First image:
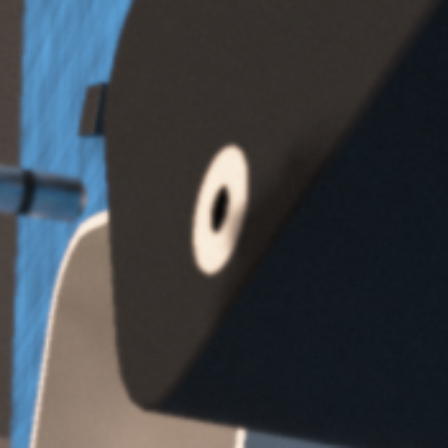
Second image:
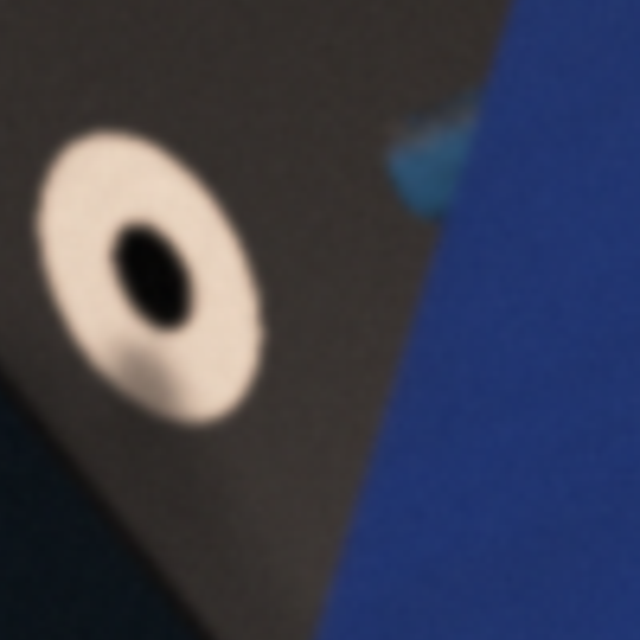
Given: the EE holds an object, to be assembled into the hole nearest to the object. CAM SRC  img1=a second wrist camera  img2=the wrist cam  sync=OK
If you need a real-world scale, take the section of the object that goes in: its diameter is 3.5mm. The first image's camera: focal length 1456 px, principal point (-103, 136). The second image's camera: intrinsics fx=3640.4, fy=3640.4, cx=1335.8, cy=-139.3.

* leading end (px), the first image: (81, 200)
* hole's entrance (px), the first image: (220, 209)
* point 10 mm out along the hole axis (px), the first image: (98, 184)
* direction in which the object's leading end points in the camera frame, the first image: [0.97, 0.15, 0.20]
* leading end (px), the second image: (413, 175)
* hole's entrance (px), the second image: (152, 277)
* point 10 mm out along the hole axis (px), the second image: (396, 158)
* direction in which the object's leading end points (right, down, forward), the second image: [-0.86, 0.36, 0.35]
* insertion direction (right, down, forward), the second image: [-0.87, 0.41, 0.28]
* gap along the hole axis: 11.5 mm
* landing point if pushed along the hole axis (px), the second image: (128, 314)
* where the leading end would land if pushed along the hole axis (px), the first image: (223, 229)
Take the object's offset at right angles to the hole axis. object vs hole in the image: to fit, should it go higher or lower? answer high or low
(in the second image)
high
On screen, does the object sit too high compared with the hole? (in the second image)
No
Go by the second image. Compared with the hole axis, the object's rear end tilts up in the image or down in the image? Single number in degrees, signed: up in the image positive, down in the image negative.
-2
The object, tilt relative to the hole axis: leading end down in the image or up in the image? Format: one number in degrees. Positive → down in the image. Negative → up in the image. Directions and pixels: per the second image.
-2
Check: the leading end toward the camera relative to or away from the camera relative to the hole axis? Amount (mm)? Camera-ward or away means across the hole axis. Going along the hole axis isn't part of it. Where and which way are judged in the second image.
toward, 2.0 mm
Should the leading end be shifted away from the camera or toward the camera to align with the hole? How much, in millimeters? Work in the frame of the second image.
away, 2.0 mm
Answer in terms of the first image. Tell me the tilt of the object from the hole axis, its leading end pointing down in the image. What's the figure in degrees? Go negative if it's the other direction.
-3
